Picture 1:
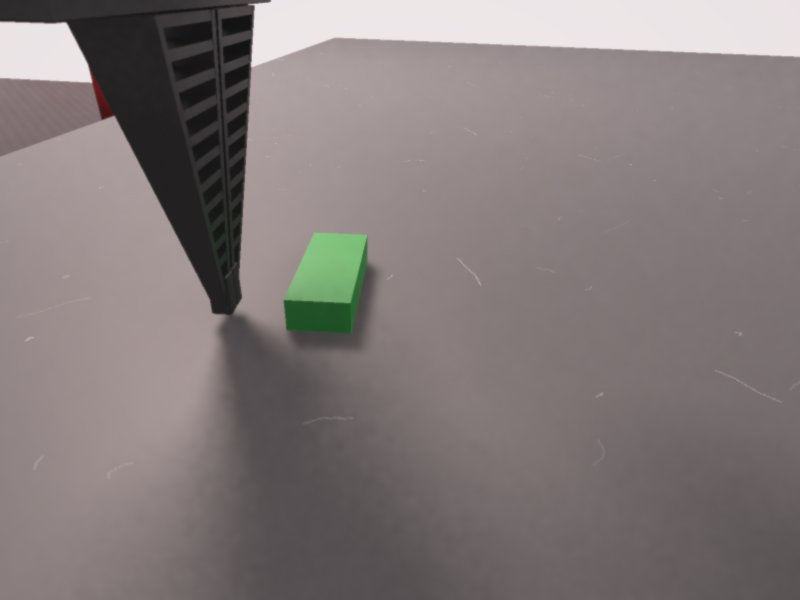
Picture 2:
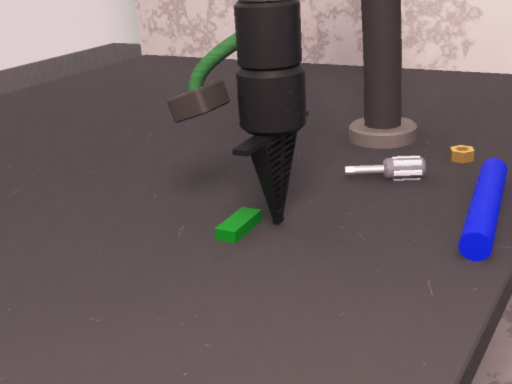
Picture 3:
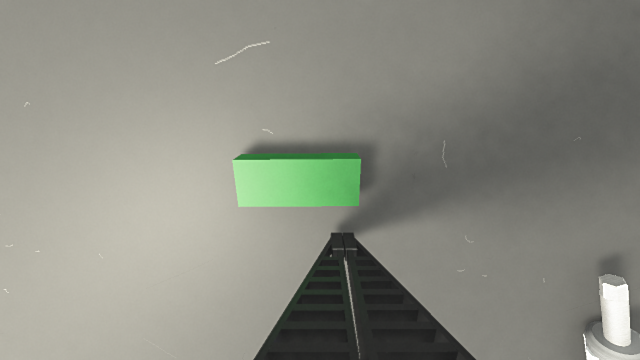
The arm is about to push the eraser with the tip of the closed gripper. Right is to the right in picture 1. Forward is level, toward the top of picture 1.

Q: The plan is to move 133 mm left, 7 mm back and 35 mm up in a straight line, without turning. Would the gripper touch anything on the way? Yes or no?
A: No
